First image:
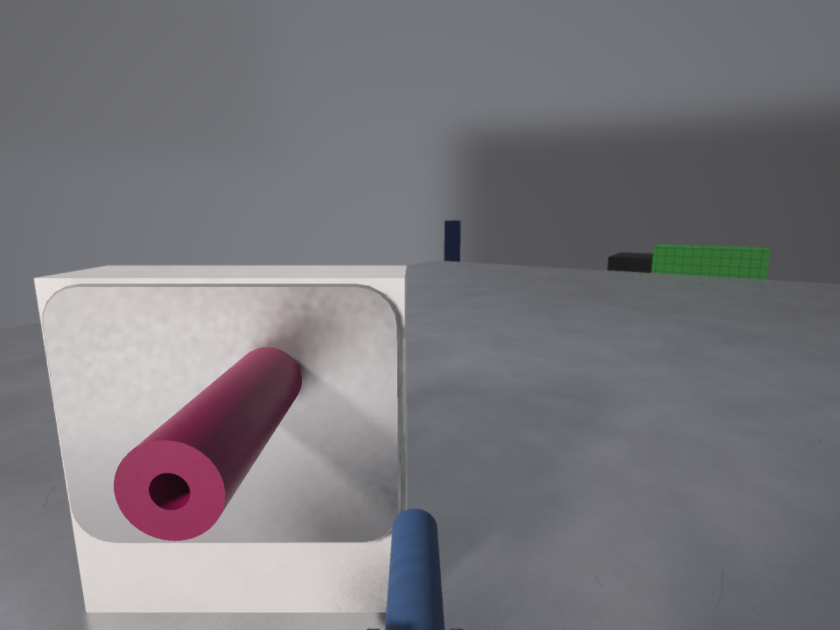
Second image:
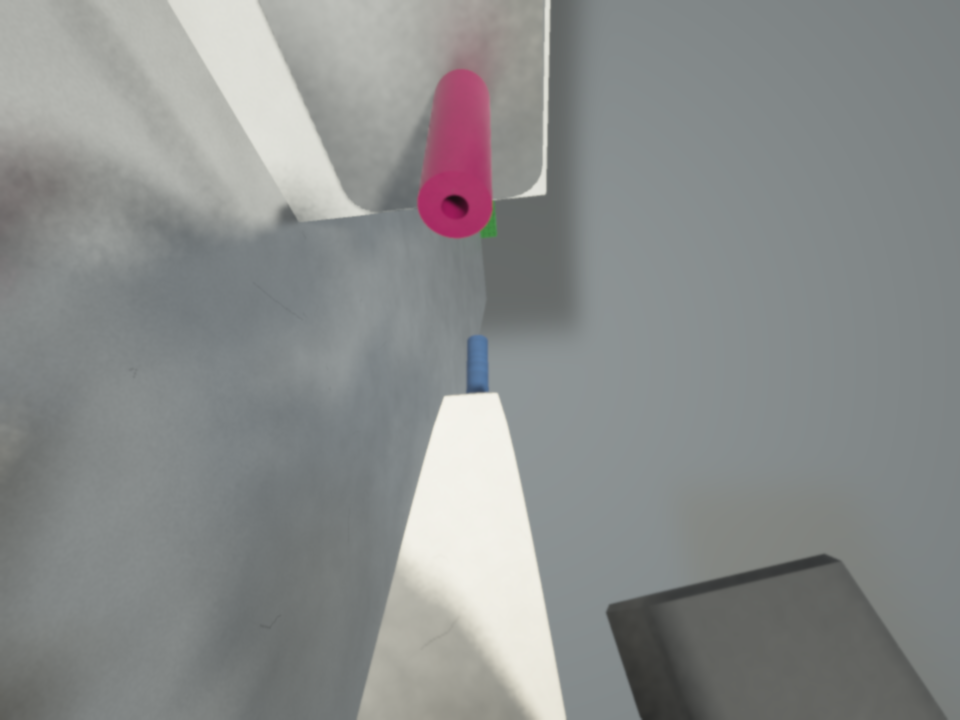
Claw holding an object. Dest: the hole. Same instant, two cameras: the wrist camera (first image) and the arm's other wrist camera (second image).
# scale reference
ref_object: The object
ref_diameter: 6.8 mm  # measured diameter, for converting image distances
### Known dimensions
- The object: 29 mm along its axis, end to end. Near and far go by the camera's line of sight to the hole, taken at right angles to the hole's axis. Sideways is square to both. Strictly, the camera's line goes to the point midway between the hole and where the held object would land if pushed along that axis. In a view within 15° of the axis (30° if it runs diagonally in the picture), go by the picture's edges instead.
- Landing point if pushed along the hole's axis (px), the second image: (477, 315)
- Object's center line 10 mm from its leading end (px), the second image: (477, 366)
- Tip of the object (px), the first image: (414, 529)
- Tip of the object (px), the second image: (477, 341)
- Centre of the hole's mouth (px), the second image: (455, 207)
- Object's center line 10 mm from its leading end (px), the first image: (414, 577)
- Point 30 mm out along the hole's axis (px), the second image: (449, 294)
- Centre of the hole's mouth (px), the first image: (169, 491)
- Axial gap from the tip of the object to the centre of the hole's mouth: 10.9 mm

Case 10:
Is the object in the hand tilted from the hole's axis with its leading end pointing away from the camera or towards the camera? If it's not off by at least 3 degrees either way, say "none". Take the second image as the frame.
none

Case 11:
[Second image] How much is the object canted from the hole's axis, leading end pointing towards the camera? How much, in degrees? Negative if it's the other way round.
0

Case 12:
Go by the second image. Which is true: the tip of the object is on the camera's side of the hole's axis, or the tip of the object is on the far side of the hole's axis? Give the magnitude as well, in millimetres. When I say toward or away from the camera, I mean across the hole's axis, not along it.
41.3 mm to the far side

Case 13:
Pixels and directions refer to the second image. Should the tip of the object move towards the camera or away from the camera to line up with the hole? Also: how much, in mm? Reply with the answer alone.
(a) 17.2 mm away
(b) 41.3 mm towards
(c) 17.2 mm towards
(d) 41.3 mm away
b
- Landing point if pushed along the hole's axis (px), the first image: (414, 489)

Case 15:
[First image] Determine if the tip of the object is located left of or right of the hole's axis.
Right

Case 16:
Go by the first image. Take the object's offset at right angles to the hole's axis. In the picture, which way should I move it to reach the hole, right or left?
left
